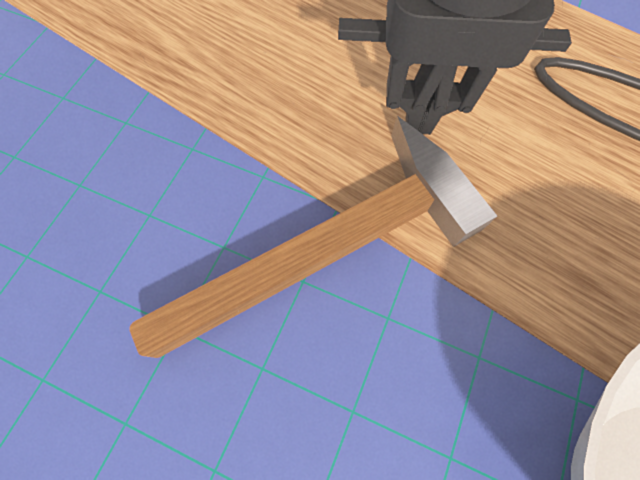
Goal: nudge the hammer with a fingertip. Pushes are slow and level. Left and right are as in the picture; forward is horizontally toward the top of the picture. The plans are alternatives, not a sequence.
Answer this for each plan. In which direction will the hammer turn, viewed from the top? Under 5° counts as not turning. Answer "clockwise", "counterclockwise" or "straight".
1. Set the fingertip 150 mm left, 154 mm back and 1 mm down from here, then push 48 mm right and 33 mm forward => straight
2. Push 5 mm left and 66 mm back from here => counterclockwise
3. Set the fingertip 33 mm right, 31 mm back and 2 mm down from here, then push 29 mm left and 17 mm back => straight
